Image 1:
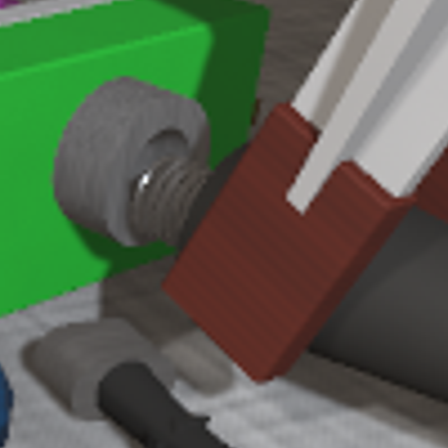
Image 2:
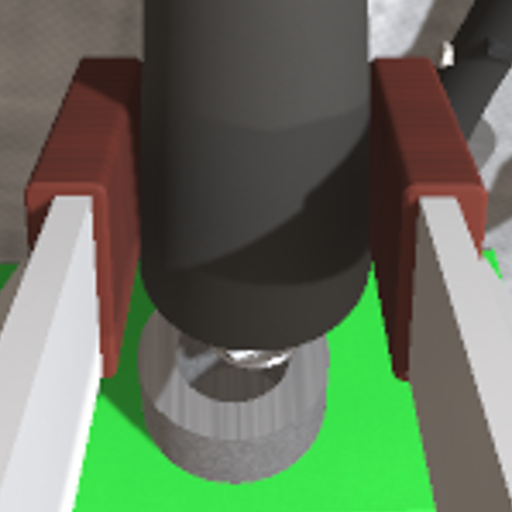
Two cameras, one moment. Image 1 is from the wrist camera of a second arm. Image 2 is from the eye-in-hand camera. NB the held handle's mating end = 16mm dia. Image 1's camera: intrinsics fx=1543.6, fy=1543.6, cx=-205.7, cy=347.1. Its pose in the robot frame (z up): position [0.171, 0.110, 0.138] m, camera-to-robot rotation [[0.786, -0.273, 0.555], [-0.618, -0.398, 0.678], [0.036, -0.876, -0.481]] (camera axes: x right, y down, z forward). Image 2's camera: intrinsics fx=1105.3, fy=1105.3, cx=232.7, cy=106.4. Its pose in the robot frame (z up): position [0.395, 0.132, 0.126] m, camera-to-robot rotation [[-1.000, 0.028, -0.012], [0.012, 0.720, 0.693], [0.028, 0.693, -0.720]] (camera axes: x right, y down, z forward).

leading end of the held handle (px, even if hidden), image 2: [254, 327]
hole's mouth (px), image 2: [233, 352]
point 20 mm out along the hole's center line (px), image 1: [246, 209]
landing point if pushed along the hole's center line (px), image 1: [145, 188]
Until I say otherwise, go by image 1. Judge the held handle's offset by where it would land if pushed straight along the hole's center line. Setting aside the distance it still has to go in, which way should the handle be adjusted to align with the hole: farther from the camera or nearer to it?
Farther
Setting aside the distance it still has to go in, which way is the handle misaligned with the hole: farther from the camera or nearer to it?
Nearer
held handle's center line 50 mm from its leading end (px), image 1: [396, 294]
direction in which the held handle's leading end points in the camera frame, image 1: [-0.62, -0.40, 0.68]
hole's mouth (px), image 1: [158, 173]
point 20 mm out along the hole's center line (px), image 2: [231, 272]
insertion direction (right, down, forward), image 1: [-0.62, -0.40, 0.68]
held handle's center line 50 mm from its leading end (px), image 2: [255, 88]
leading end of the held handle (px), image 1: [158, 193]
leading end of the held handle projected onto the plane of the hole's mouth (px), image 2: [254, 339]
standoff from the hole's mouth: 3 mm
